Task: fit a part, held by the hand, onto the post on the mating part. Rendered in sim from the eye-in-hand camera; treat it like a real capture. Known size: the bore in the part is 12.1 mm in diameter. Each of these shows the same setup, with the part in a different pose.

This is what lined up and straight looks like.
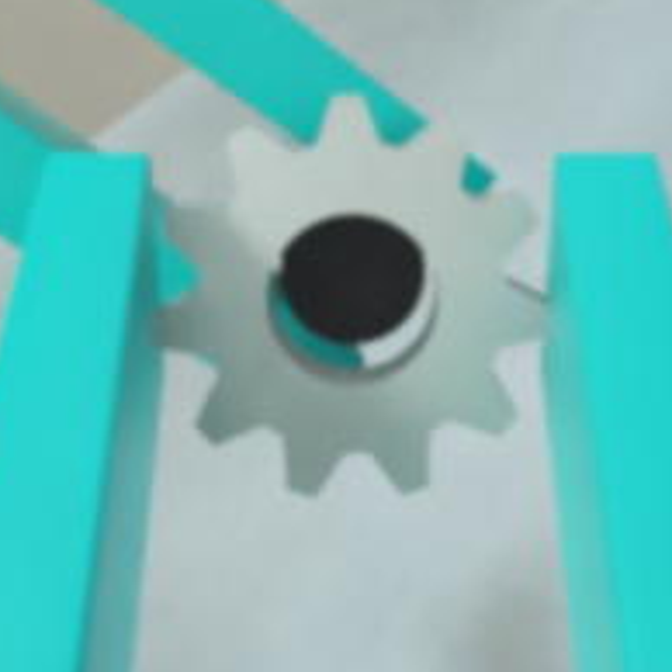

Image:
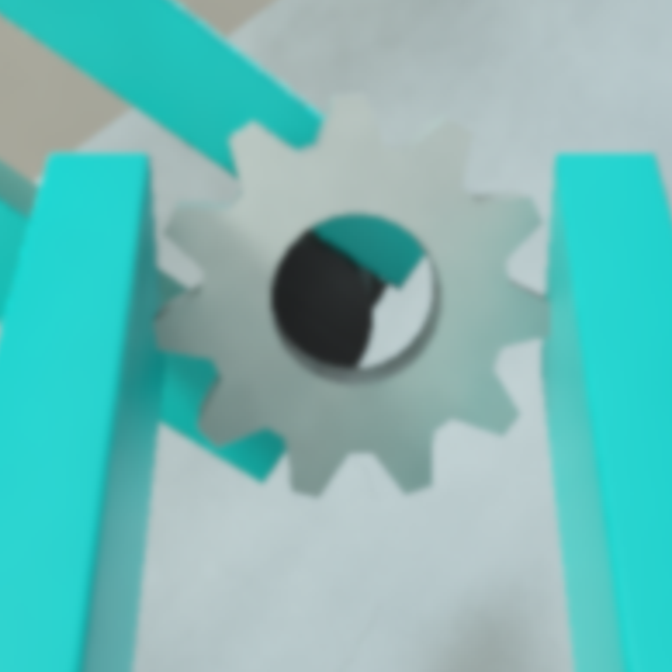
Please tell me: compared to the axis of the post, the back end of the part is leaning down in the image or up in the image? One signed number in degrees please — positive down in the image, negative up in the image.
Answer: 0
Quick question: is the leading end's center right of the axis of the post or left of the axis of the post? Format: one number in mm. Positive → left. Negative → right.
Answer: -4.1
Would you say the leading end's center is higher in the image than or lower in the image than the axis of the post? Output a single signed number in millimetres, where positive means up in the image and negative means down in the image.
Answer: 3.1
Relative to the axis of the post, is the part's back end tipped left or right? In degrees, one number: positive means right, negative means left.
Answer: 3
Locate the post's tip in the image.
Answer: [297, 320]
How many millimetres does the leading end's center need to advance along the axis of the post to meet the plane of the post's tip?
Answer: Can't tell exactly when looking along the axis: roughly 0 to 16 mm. A look from the side would help.

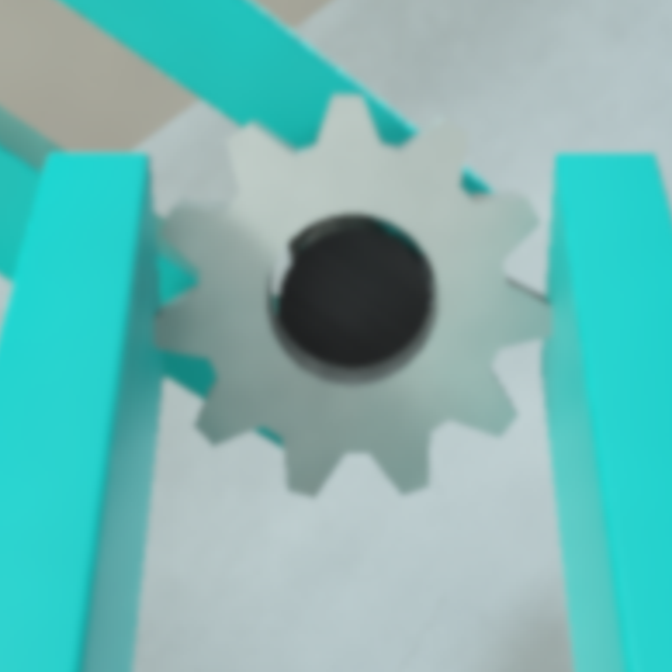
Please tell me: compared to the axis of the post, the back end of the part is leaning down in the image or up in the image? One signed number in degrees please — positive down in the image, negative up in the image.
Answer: 0
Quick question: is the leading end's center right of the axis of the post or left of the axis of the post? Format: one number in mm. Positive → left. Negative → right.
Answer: 0.0
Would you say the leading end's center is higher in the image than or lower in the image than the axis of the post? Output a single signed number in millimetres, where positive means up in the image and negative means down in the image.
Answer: 1.9
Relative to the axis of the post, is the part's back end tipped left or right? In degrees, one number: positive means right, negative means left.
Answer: 2
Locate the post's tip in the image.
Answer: [354, 306]
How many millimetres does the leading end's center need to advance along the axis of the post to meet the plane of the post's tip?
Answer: Can't tell exactly when looking along the axis: roughly 0 to 15 mm. A look from the side would help.
